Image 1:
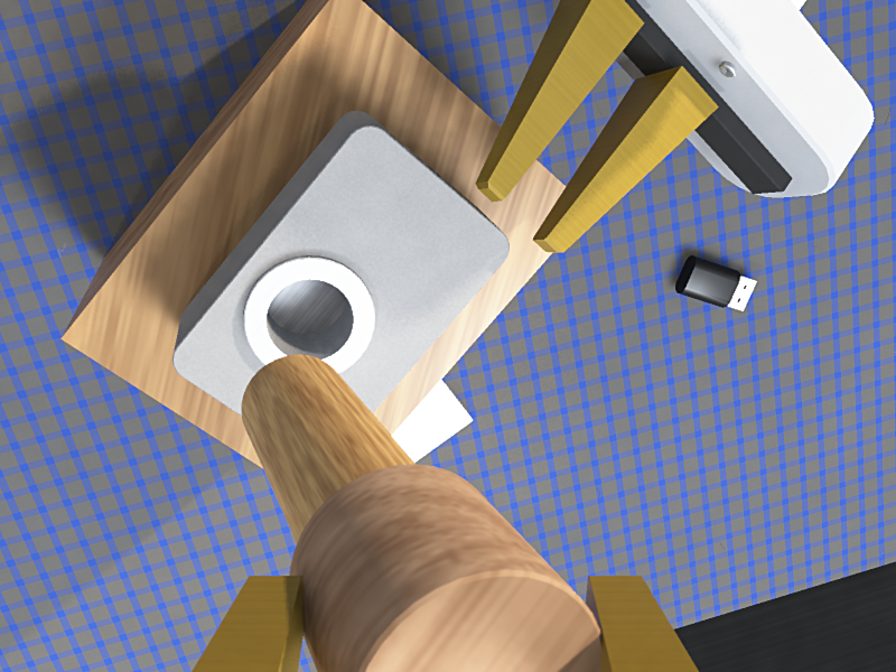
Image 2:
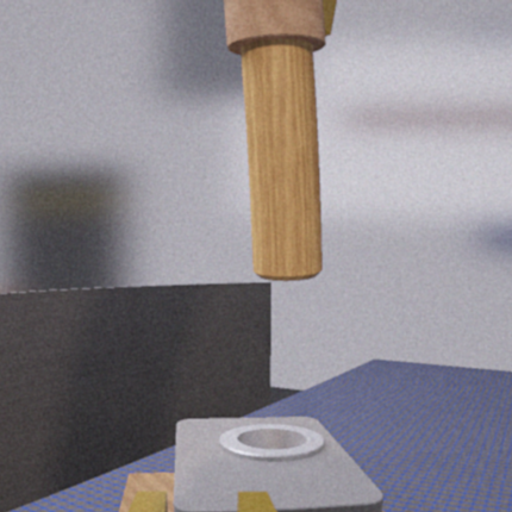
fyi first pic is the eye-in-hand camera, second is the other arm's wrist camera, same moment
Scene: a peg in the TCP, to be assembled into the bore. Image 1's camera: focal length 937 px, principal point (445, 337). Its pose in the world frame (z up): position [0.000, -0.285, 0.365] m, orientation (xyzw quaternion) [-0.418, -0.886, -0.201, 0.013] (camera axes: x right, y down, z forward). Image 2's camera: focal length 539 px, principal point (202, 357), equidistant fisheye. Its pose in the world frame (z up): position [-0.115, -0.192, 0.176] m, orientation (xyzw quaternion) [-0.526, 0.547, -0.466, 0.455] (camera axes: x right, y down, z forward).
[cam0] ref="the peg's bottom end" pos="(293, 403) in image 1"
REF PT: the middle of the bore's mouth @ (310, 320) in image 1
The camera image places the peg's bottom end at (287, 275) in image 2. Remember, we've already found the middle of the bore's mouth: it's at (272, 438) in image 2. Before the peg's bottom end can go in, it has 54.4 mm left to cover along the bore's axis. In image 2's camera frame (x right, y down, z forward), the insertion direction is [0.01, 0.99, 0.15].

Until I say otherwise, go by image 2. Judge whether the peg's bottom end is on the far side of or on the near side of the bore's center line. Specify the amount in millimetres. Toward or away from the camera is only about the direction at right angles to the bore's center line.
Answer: Far side, 5.1 mm
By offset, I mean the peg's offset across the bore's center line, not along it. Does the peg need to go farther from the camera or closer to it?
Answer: Closer to the camera, by 5.1 mm.
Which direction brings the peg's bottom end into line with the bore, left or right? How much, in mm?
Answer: Left, 4.5 mm
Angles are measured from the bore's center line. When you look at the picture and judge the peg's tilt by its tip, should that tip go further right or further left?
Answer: The tip should go further left.
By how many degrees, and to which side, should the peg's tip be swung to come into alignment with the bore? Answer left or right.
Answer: 2 degrees, left
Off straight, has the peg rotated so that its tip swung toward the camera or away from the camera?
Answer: Away from the camera
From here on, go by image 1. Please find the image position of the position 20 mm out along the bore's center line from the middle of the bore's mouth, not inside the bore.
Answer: (315, 346)
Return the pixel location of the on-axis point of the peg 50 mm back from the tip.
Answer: (351, 494)
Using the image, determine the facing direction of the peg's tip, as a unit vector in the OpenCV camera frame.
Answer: [-0.34, -0.24, 0.91]
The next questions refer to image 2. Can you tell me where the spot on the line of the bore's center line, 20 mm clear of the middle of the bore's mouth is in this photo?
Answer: (273, 380)
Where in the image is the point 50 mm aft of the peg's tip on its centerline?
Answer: (281, 124)
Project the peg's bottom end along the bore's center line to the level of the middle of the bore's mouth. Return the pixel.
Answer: (285, 434)
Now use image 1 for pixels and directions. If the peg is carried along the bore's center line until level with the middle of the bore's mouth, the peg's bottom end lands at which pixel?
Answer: (285, 321)
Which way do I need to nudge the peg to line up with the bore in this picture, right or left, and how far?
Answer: Right, 6.8 mm
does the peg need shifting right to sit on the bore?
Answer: yes
